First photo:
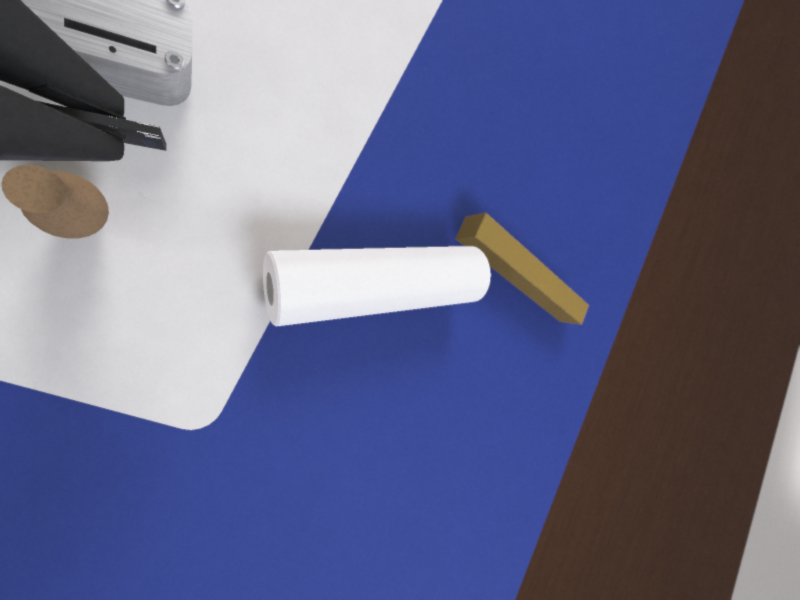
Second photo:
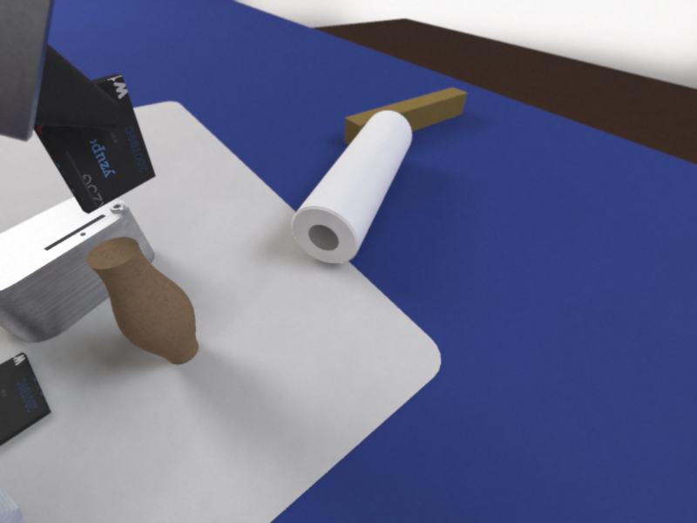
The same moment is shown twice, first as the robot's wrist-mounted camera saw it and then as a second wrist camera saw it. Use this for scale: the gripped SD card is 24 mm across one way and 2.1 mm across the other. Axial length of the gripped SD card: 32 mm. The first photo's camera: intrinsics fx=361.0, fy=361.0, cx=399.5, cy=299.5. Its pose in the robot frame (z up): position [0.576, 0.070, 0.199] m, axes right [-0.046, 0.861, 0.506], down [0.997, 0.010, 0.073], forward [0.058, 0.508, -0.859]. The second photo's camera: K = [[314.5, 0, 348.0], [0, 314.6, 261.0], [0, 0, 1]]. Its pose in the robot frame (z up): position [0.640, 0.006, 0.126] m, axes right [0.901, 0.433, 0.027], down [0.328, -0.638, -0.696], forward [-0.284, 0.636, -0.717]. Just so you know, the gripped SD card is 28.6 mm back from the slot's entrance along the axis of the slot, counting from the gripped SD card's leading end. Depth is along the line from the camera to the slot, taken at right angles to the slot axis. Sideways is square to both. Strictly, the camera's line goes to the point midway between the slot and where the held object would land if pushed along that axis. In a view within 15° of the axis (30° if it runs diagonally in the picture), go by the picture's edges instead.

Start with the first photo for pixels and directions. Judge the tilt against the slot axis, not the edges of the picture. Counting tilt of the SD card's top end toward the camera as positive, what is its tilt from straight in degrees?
9°
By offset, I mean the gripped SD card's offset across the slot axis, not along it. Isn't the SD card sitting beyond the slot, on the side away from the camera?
No
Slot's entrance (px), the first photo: x=112, y=36
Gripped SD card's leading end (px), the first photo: x=115, y=137
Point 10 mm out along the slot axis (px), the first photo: x=106, y=19
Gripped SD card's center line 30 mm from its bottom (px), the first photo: x=92, y=119
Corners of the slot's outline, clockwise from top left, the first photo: x=63, y=17, x=156, y=45, x=156, y=54, x=63, y=26
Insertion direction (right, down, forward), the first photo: [-0.51, -0.07, 0.86]
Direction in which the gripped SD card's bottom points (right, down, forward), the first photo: [-0.49, -0.24, 0.84]
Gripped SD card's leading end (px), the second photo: x=122, y=192
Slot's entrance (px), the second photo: x=76, y=231
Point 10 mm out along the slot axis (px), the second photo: x=61, y=211
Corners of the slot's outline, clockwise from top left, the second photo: x=42, y=248, x=102, y=214, x=106, y=216, x=47, y=251
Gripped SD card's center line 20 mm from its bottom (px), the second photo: x=95, y=133
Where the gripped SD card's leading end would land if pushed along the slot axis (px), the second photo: x=158, y=256
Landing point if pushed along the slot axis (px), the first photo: x=129, y=163
